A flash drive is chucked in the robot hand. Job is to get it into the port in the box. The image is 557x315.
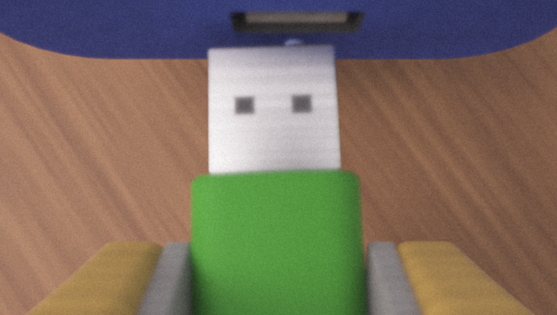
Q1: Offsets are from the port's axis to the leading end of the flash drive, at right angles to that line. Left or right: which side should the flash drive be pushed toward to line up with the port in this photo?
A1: right
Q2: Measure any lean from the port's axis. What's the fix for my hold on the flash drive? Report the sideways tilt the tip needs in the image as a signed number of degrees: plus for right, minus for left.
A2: 2°
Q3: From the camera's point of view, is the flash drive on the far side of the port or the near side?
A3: The far side
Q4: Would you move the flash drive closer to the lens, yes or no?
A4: Yes
